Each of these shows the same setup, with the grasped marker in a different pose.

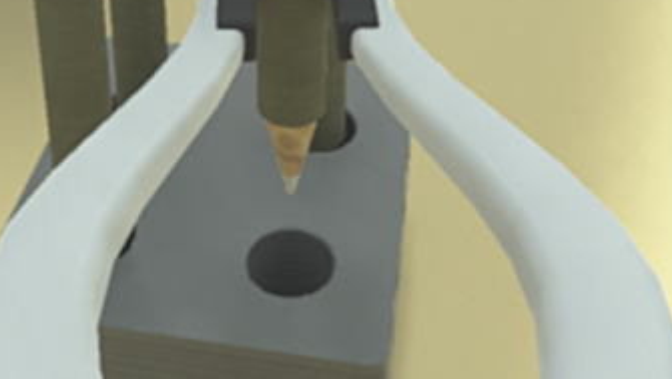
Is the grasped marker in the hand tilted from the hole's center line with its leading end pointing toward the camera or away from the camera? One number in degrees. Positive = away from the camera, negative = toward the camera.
0.0
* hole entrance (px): [290, 260]

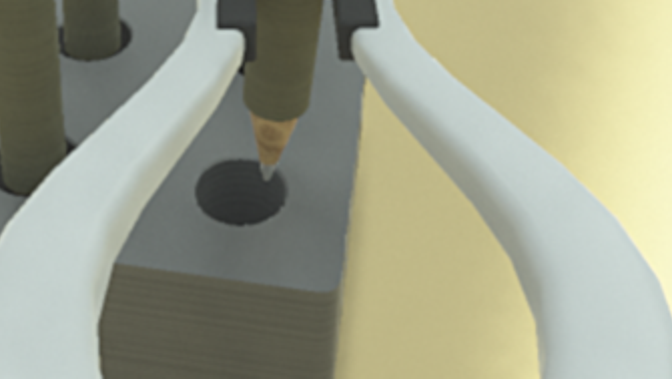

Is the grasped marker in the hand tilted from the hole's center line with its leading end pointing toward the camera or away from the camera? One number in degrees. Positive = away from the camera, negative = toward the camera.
2.7
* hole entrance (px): [240, 189]

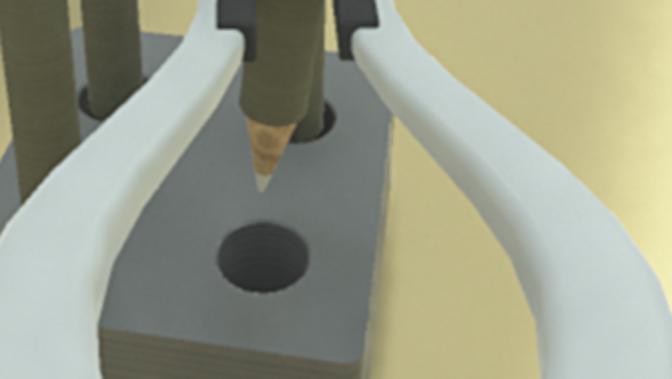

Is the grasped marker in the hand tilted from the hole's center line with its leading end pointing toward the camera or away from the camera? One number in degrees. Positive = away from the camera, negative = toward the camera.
0.4
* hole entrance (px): [262, 254]

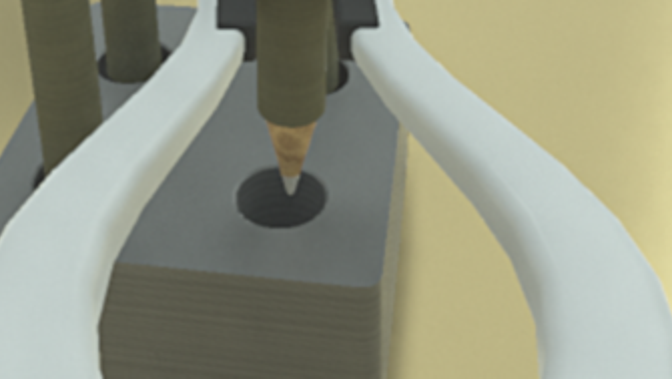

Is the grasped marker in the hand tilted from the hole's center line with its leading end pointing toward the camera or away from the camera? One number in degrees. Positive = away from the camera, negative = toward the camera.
3.3
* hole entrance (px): [280, 195]

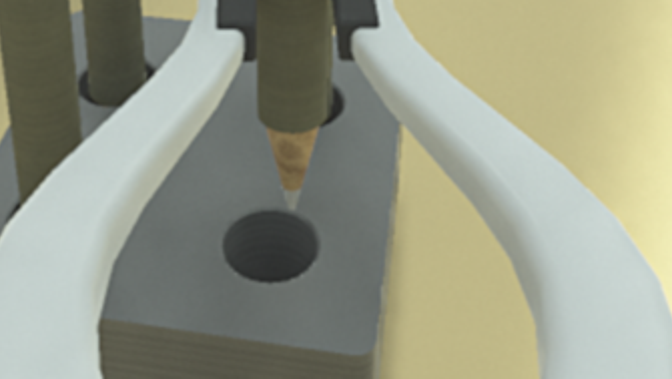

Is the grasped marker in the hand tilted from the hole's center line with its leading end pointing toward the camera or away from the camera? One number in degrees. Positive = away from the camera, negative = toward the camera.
-5.3
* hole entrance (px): [270, 243]

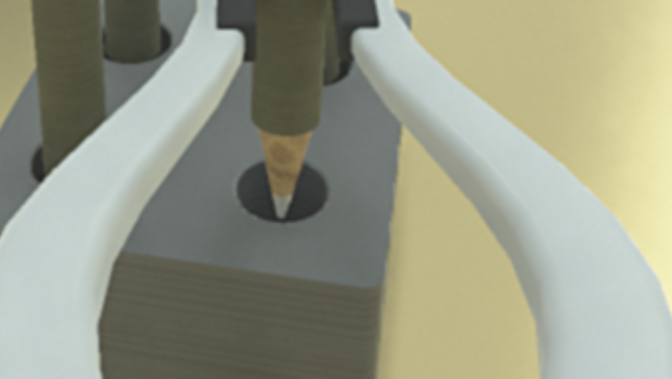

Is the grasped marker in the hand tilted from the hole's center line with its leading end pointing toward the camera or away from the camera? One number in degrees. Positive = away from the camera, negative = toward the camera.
-7.1
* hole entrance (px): [282, 187]

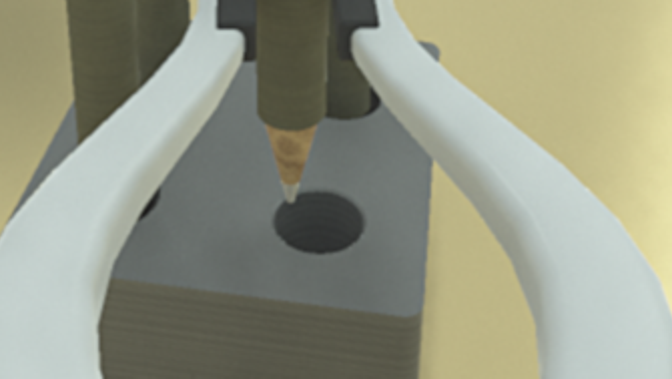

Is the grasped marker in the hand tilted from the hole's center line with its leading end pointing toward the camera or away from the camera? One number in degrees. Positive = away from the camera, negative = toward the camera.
0.3
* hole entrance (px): [318, 219]

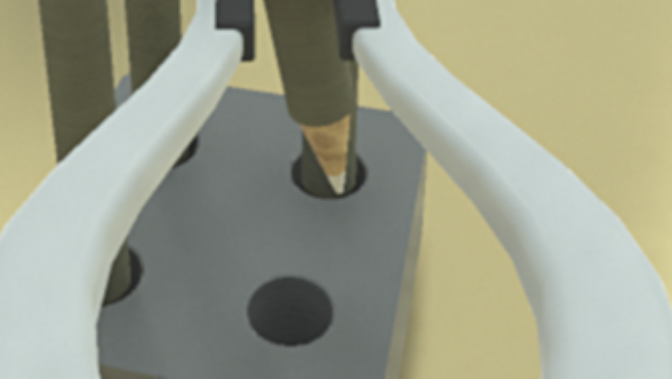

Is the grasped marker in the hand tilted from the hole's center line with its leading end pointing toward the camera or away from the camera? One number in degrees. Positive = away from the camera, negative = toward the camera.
-0.3
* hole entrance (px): [290, 308]
